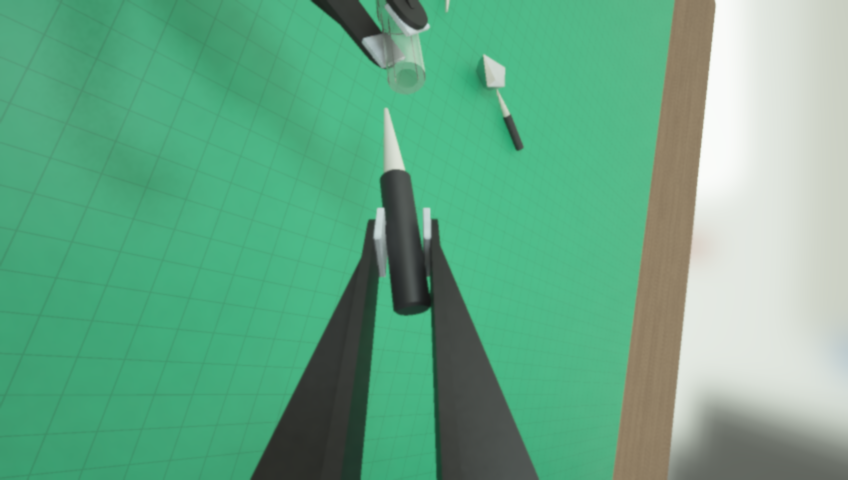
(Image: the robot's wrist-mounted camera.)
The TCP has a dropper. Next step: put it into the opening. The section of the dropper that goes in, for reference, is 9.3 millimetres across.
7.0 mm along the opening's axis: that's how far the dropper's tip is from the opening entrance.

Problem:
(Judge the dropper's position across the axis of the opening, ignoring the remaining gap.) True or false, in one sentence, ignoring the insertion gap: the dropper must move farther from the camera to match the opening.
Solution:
False, it must not move farther from the camera.
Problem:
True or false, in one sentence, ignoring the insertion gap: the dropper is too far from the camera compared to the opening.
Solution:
True, it is too far from the camera.
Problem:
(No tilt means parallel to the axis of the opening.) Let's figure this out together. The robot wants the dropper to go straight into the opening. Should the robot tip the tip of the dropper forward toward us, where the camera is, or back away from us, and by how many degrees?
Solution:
Forward toward us, 5 degrees.
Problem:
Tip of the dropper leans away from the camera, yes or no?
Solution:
Yes
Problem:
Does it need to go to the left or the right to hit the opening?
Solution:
right
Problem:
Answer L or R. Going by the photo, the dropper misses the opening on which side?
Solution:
L
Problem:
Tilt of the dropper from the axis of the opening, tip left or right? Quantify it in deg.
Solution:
Left, 1 deg
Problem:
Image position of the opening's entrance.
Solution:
[406, 79]
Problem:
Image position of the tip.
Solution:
[385, 109]
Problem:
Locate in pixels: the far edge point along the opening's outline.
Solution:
[407, 88]
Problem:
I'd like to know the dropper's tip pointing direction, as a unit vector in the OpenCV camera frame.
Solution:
[-0.15, -0.87, 0.46]
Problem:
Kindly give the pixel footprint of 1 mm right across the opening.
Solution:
2.3
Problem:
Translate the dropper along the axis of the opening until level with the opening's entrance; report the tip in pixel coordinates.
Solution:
[384, 98]
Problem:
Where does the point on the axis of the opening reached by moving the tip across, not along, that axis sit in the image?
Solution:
[408, 90]
